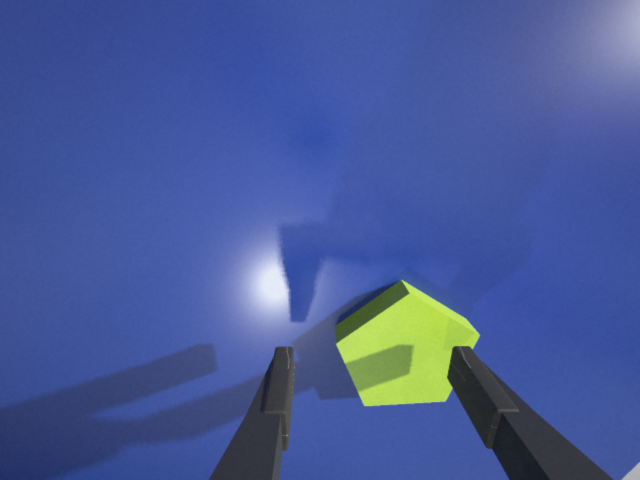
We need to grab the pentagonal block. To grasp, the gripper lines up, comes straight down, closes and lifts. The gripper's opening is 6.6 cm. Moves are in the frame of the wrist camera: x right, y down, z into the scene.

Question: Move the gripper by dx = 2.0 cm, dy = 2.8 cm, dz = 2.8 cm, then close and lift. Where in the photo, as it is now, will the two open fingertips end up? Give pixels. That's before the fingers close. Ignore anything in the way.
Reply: [338, 392] and [463, 391]

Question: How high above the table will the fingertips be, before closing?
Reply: 0.6 cm

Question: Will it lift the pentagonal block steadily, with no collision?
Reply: Yes.

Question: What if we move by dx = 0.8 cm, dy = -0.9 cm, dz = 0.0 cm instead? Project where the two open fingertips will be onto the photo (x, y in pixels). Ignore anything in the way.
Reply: [312, 342] and [467, 342]
